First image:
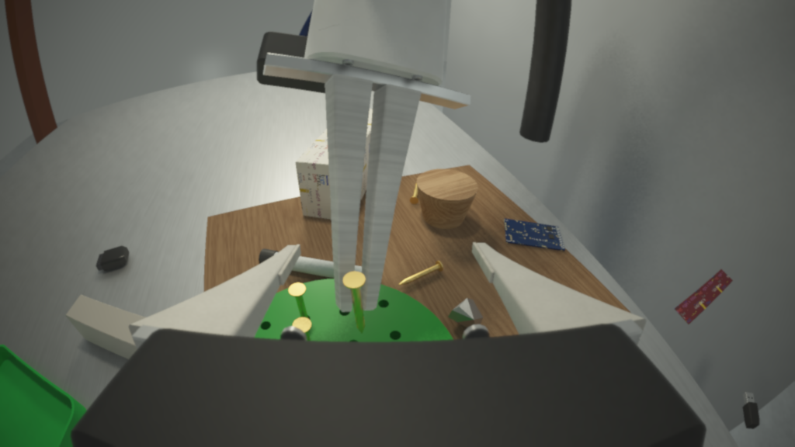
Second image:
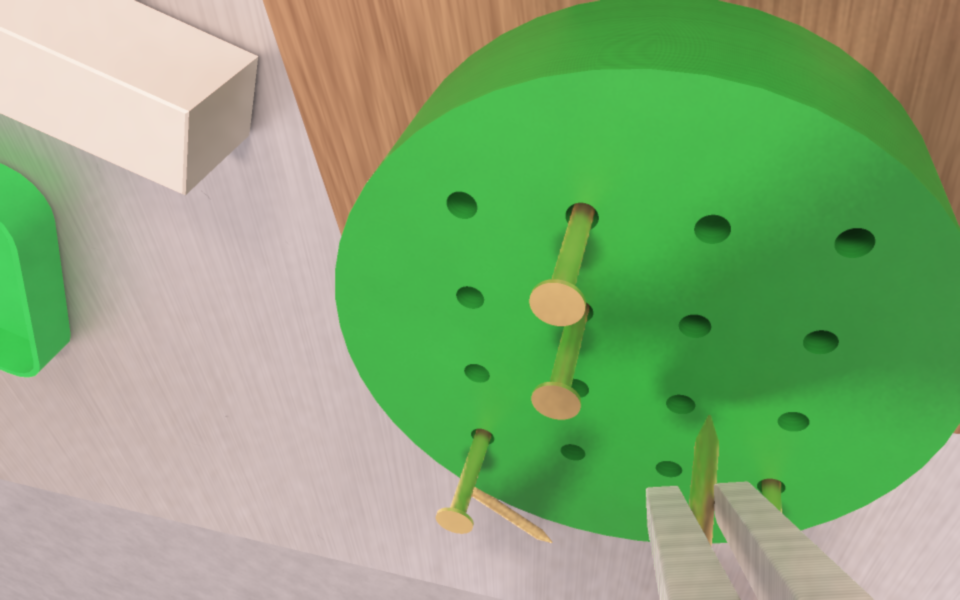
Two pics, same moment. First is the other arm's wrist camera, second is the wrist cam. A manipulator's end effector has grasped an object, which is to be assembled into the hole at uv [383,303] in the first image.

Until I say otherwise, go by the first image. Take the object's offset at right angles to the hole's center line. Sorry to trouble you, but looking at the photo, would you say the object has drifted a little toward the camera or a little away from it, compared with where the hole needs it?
toward
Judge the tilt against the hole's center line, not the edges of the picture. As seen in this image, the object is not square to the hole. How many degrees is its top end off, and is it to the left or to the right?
2 degrees, to the left
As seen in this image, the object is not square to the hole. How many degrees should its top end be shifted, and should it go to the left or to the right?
2 degrees, to the right
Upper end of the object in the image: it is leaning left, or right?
left
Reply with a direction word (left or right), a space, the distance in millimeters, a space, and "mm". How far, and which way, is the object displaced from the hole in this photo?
left 13.4 mm
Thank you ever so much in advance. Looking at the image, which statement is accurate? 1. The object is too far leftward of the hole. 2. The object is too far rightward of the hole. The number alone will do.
1
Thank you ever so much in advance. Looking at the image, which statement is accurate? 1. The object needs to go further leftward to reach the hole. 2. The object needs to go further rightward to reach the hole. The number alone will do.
2
